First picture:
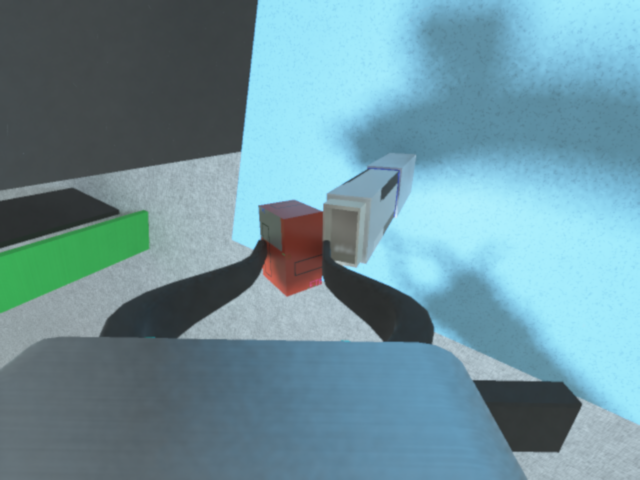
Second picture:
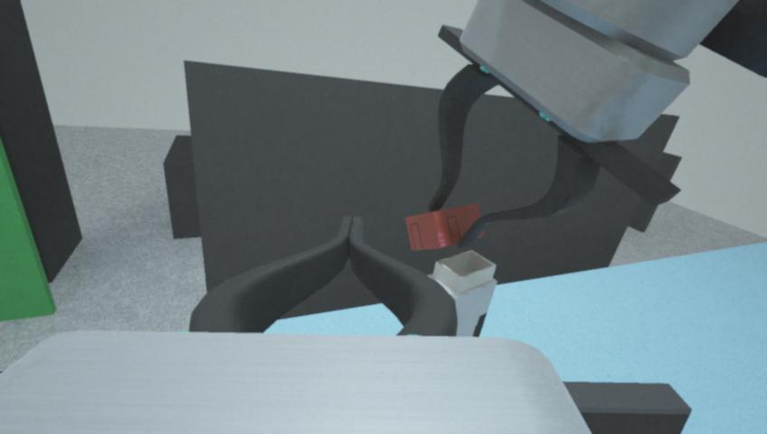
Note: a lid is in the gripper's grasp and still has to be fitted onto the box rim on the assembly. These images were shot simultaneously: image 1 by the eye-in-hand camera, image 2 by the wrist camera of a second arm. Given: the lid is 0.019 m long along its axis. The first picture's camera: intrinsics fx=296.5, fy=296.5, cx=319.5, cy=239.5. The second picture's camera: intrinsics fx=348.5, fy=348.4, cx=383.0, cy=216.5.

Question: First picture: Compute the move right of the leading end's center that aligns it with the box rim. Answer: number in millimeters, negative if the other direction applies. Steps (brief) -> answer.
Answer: Leading end at (308, 241), box rim at (340, 236)
Gap along the axis ≈ 6.3 mm
Pushed straight on, it lands at (313, 236)
Its miss has a component of 26.7 px left
Scale that way ≈ 1.92 px/mm
Offset = 26.7 / 1.92 = 13.9 mm
Answer: 13.9
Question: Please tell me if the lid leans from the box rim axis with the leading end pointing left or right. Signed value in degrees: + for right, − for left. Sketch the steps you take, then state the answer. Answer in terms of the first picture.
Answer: Leading end at (308, 241)
10 mm back along its center line: (290, 245)
If it were straight, that would be at (299, 248)
The difference has a component of 10.5 px left
At about 1.98 px/mm, that's 10.5 / 1.98 = 5.3 mm
Its tail end leans asin(5.3 / 10) = 32° that way, so its leading end points right
Answer: 32
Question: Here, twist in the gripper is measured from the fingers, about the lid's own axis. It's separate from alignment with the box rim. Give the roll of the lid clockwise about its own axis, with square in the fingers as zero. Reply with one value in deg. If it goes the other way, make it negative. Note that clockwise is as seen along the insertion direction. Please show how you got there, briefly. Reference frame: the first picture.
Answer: Across its leading end, its midline runs from (308, 204) to (308, 273)
Square in the fingers, that would run from (308, 204) to (308, 273)
So it's rolled about 0°
Answer: 0
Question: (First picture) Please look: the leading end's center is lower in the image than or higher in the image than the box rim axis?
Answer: Lower
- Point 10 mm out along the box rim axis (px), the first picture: (332, 243)
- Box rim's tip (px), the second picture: (466, 263)
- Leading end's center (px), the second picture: (448, 243)
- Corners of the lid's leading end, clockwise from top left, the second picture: (411, 250), (454, 238), (484, 235), (440, 248)
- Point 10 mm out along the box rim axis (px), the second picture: (470, 247)
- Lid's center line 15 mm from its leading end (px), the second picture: (443, 217)
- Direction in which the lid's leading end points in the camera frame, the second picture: [0.20, 0.98, -0.02]
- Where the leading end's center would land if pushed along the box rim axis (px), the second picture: (446, 252)
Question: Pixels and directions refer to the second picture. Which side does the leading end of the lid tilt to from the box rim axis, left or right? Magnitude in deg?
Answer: Right, 25°
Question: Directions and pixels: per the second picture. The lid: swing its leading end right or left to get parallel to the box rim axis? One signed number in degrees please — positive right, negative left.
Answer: -25
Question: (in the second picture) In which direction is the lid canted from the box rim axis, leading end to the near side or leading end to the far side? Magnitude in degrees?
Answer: Near side, 20°
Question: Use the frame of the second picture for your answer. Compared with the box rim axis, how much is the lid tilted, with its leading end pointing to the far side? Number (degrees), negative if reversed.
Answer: -20
